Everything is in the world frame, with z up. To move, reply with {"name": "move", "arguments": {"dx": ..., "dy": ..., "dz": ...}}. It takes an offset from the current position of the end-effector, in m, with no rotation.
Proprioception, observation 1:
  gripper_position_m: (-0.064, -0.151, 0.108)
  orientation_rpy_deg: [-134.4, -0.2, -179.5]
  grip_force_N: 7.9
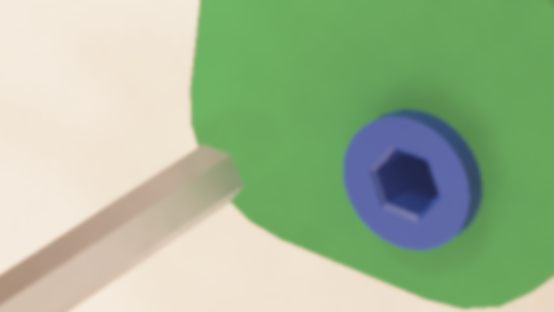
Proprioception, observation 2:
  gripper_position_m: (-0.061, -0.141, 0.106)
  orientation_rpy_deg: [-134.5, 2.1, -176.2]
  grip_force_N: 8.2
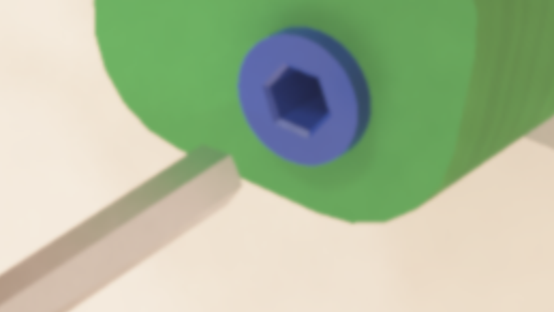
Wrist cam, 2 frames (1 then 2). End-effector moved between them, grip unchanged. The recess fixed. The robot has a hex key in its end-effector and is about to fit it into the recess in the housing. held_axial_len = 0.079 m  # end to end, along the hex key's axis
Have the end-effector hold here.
{"name": "move", "arguments": {"dx": 0.000, "dy": 0.000, "dz": 0.000}}
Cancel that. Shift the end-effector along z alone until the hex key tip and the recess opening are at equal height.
{"name": "move", "arguments": {"dx": 0.000, "dy": 0.000, "dz": -0.011}}
